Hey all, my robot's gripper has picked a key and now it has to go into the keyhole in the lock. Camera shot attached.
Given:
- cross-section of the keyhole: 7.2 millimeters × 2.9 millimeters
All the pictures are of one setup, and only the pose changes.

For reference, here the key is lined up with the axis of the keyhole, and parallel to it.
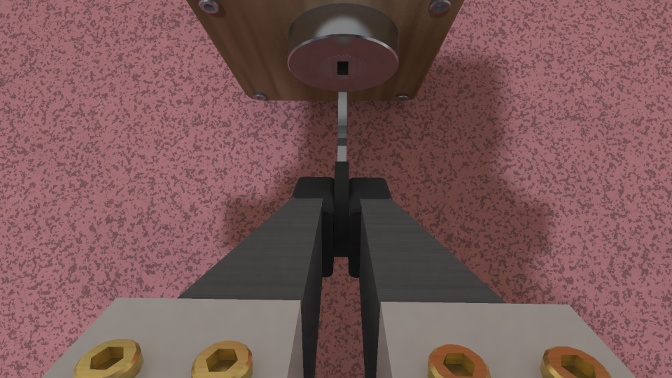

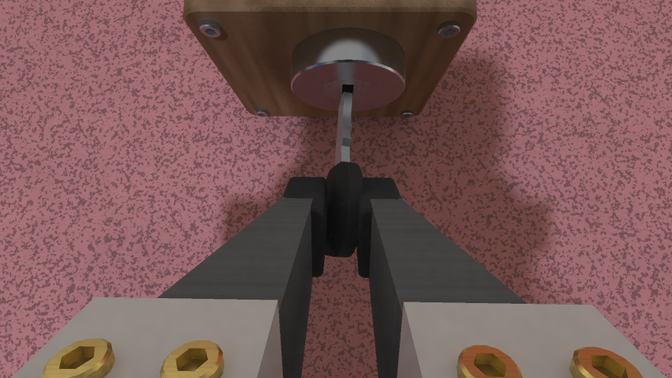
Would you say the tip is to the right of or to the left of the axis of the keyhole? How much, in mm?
0.1 mm left
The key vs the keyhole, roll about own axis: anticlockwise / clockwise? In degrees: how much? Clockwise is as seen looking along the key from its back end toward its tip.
18° clockwise
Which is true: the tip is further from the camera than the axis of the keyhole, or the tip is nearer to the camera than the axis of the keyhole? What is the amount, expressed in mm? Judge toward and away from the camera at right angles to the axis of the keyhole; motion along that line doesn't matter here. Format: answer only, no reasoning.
1.4 mm further
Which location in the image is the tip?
(347, 93)
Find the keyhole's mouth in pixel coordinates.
(347, 90)
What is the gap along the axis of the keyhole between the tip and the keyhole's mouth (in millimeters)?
0.2
